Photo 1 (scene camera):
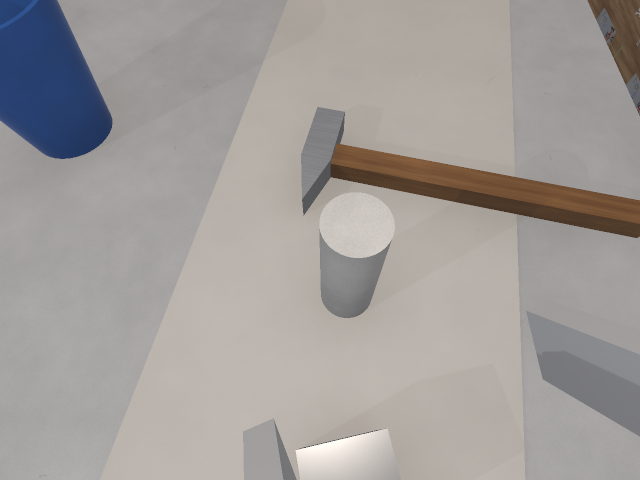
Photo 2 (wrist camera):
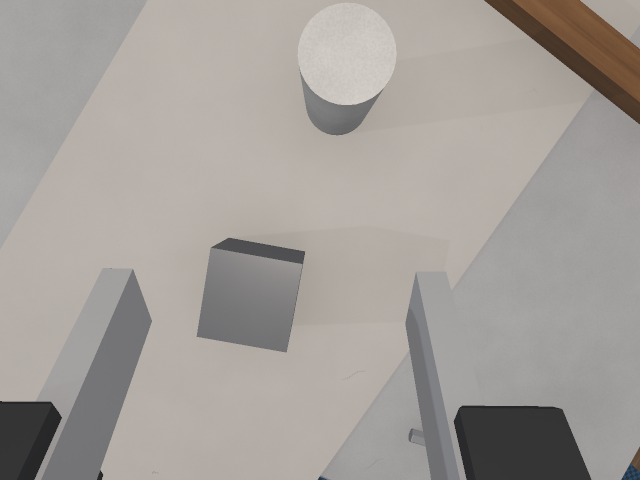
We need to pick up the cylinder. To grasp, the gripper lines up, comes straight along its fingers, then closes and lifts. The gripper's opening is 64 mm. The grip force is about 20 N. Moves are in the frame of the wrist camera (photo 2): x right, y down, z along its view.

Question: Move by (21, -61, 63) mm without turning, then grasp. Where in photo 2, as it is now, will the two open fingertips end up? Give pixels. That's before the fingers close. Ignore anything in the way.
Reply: (263, 110) and (432, 112)

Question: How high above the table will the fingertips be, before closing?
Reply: 56 mm

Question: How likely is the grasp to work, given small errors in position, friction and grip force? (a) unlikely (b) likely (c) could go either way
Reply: c

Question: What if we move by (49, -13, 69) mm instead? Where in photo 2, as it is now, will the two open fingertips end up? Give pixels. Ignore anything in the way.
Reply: (336, 238) and (499, 239)

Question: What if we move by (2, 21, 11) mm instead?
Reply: (166, 364) and (407, 366)

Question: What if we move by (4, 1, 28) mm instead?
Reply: (192, 284) and (403, 286)

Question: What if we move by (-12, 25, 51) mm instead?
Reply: (166, 345) and (347, 347)

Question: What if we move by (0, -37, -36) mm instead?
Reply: (61, 90) and (451, 94)

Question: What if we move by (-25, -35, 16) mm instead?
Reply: (75, 158) and (308, 161)

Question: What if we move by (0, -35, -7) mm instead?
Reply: (134, 139) and (414, 141)
